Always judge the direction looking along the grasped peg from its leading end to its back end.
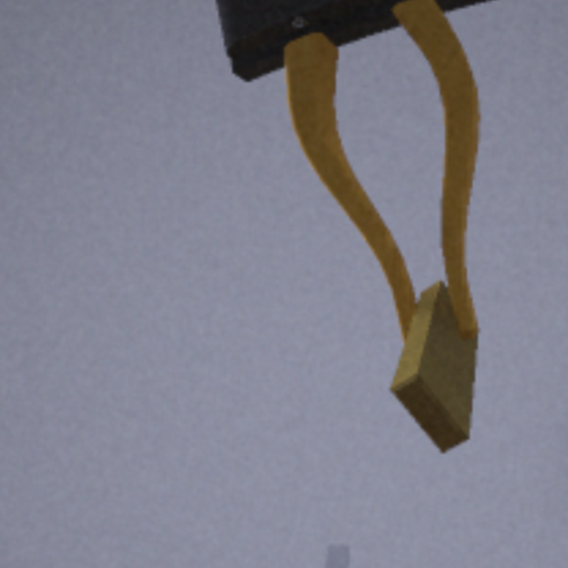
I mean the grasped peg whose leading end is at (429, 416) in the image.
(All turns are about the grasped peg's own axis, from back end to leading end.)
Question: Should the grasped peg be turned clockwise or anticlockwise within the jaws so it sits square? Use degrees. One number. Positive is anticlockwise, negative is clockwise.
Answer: -19.8
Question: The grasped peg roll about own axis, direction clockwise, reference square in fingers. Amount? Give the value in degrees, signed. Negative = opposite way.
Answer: -19.8
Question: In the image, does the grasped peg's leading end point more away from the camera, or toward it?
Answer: toward
